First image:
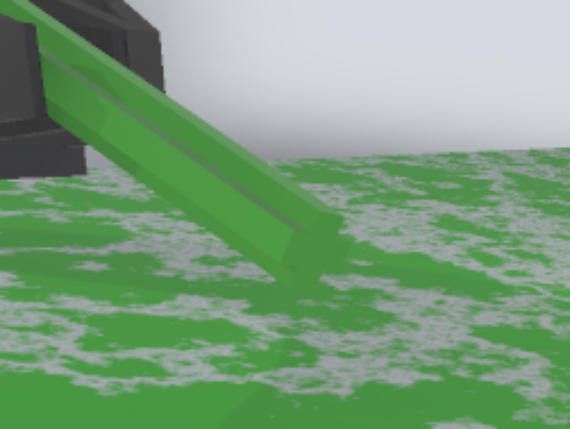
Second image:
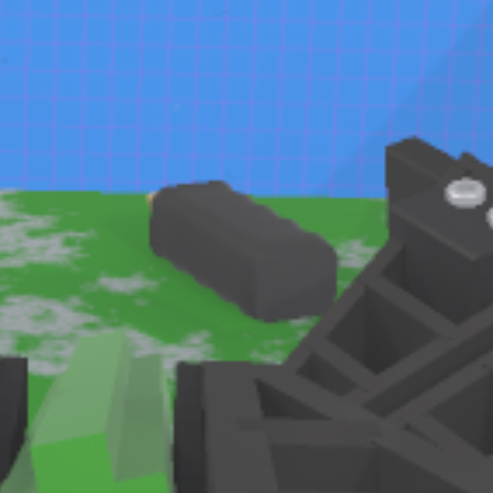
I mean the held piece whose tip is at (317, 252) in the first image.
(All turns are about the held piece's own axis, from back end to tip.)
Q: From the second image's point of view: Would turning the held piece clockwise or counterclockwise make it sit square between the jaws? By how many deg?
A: Clockwise, 13°
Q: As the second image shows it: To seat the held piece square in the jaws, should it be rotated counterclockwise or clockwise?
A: Clockwise
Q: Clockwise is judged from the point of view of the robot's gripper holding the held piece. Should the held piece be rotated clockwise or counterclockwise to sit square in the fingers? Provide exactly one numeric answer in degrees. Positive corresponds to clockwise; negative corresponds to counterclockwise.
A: 13
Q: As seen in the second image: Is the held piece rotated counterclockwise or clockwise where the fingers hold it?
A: Counterclockwise
